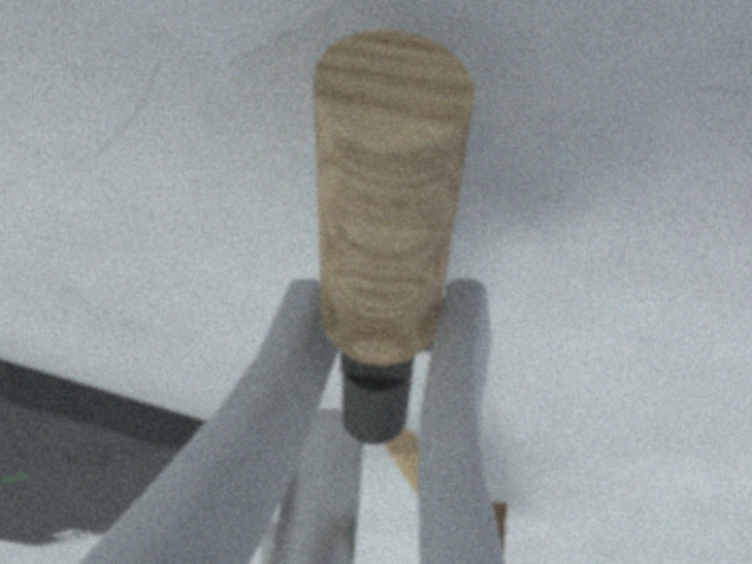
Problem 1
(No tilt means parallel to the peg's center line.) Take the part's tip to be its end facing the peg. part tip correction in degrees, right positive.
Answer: 12.7
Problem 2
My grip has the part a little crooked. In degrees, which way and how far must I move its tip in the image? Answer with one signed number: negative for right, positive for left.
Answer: -12.7°
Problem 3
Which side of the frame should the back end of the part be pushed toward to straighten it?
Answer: Left
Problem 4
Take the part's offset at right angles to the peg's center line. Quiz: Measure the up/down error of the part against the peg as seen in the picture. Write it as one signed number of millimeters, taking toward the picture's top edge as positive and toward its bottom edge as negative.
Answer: -3.0 mm
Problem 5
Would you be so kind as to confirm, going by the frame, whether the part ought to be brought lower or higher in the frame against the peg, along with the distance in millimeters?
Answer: Higher, 3.0 mm
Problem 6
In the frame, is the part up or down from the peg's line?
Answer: It's down from the line in the frame.
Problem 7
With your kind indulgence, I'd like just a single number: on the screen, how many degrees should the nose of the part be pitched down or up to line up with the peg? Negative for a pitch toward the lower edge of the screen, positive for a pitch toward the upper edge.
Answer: +7.9°
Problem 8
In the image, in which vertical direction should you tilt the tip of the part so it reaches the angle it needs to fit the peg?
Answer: Up
